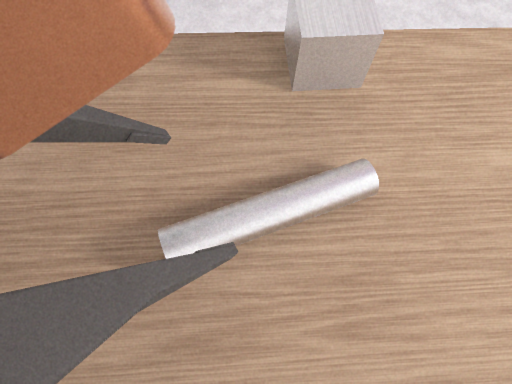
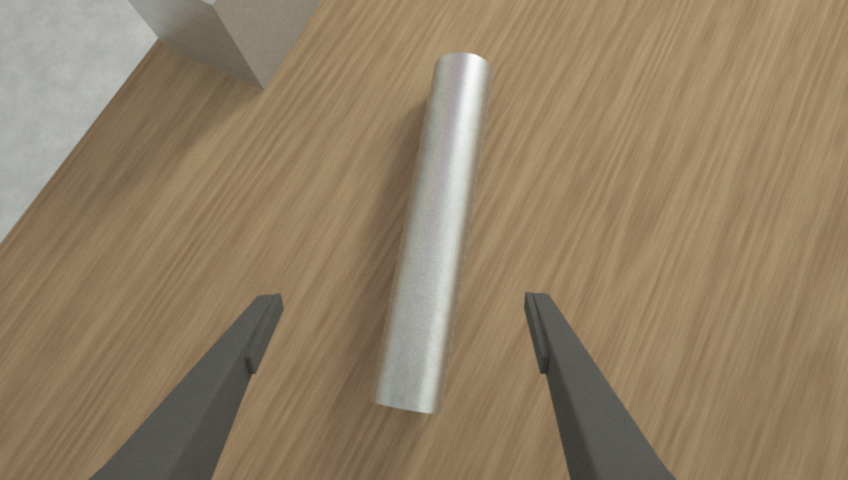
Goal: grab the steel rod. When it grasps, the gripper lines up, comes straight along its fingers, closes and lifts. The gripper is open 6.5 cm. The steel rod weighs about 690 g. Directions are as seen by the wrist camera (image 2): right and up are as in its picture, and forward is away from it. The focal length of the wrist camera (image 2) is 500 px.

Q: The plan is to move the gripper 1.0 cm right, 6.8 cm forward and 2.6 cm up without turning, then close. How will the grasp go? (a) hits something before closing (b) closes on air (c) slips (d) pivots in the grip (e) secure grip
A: c

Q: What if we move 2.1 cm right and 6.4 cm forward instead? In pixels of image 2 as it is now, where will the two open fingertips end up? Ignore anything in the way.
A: [380, 281] and [544, 280]

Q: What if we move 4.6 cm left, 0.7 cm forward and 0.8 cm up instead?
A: [128, 270] and [355, 268]
